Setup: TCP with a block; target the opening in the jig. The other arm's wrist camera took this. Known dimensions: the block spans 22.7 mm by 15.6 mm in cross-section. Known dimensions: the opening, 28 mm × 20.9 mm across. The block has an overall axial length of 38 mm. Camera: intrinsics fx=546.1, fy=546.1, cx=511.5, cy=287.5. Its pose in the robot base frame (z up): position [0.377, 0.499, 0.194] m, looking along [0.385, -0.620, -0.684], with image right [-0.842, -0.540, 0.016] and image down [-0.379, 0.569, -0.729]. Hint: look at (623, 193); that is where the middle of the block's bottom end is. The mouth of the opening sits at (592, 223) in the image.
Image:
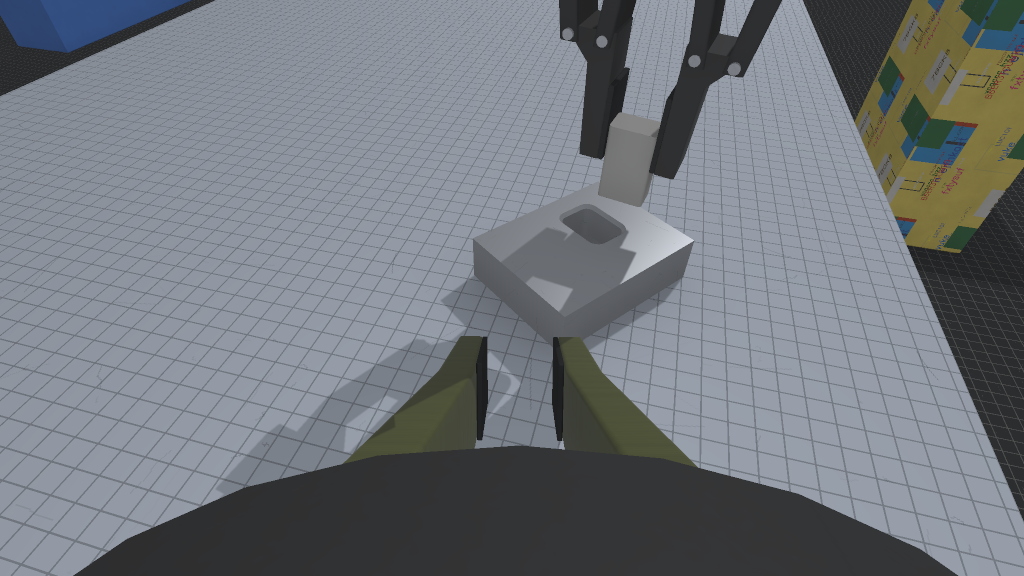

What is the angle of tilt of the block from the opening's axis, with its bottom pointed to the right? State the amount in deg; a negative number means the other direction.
-1
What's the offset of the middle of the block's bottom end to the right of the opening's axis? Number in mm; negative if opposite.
+13.1
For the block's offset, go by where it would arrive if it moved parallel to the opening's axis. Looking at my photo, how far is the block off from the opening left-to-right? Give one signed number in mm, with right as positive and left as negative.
+13.1 mm
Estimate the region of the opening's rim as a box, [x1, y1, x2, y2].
[559, 204, 625, 244]
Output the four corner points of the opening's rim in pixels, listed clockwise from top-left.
(559, 217), (587, 204), (625, 228), (596, 244)
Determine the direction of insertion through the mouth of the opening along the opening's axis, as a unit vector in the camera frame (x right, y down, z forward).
[-0.02, 0.73, 0.68]
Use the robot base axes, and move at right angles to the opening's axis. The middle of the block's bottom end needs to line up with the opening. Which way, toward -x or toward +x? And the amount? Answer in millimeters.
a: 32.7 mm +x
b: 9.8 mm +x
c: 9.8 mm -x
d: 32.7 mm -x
b
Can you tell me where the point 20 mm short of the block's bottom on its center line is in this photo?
(630, 158)
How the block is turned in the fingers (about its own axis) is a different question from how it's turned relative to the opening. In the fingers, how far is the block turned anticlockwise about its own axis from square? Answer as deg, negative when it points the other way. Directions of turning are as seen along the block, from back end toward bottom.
0
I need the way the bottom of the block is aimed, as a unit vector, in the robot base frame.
[0.03, -0.01, -1.00]
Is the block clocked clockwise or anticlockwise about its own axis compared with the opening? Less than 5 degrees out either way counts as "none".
Anticlockwise
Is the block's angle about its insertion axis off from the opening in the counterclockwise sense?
Yes.
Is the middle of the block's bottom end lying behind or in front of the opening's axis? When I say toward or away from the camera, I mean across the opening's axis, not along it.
Behind
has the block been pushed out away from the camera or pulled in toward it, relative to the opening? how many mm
pushed out away from the camera, 7.1 mm
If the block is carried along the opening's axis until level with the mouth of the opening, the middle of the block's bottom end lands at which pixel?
(618, 218)
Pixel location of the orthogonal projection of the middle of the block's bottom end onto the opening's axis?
(595, 197)
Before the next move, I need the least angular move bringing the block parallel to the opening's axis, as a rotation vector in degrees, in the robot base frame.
[1, 2, 0]
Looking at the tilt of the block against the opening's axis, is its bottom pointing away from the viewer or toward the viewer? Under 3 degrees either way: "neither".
neither
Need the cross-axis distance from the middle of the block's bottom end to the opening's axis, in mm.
14.9
